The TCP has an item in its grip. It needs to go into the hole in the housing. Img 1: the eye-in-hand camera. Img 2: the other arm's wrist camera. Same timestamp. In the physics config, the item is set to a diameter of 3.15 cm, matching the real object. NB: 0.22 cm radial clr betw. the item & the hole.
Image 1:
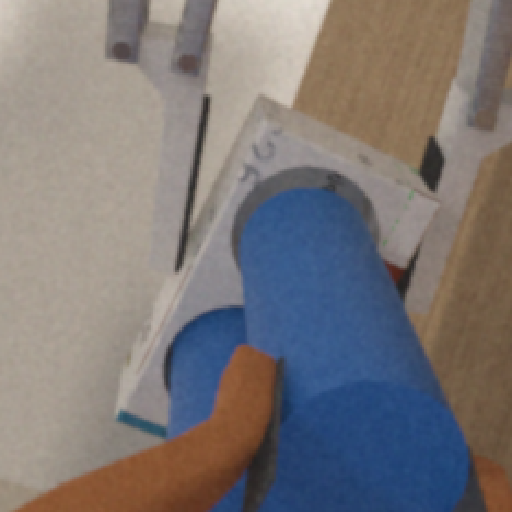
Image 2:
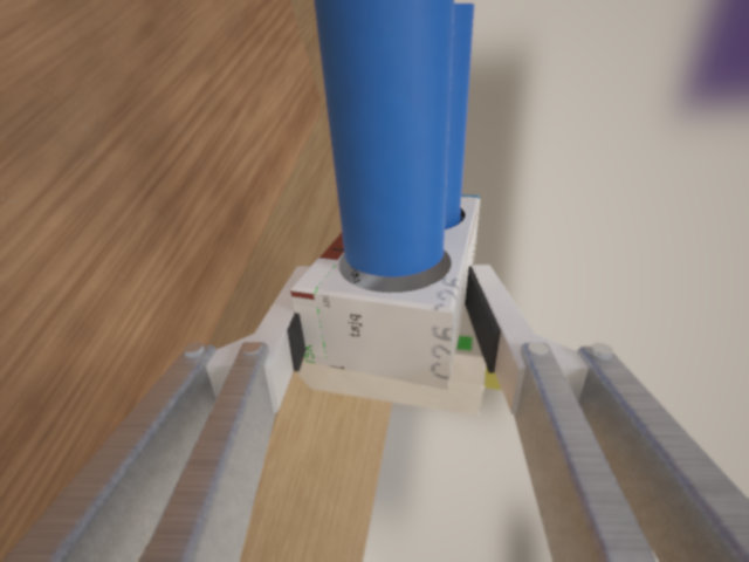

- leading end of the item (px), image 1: (305, 250)
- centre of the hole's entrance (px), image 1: (305, 238)
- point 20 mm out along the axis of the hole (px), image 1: (313, 270)
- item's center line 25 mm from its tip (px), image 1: (316, 292)
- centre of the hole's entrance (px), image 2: (394, 261)
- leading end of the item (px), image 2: (393, 250)
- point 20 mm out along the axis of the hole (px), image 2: (392, 201)
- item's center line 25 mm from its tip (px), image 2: (390, 172)
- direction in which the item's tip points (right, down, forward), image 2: [0.06, 0.84, 0.54]
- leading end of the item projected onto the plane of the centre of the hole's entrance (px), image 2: (394, 257)
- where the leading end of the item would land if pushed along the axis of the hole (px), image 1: (304, 246)
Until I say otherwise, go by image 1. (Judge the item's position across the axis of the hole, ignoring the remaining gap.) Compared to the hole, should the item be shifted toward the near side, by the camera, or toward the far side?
Toward the near side, 2.0 mm.
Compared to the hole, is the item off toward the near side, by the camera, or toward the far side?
Toward the far side, 2.0 mm.
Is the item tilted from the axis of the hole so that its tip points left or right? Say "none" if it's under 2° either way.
none
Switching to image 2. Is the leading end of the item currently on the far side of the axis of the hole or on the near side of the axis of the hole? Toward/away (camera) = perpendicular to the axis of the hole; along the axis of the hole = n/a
far side
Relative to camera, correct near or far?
Near
